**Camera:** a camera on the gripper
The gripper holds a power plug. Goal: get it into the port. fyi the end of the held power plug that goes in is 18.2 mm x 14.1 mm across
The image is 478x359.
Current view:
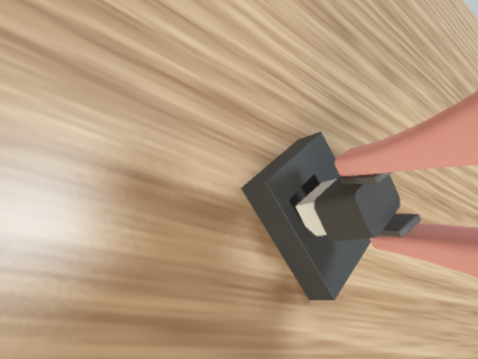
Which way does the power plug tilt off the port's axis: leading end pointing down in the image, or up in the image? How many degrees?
0 degrees

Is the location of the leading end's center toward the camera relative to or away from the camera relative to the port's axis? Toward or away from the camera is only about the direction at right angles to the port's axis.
Toward

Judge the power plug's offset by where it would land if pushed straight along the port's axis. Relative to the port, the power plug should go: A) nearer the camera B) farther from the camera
B

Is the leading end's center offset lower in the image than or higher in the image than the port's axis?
Lower

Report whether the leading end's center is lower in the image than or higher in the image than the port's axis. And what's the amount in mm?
Lower, 3.4 mm

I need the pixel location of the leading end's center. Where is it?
[317, 210]

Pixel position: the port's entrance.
[311, 202]

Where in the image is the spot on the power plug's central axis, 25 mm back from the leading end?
[373, 200]

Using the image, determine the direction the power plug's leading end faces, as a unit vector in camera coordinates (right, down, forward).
[-0.73, 0.21, 0.65]

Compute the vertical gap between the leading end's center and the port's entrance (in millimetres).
3.4 mm

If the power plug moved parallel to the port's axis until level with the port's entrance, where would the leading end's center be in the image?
[310, 211]
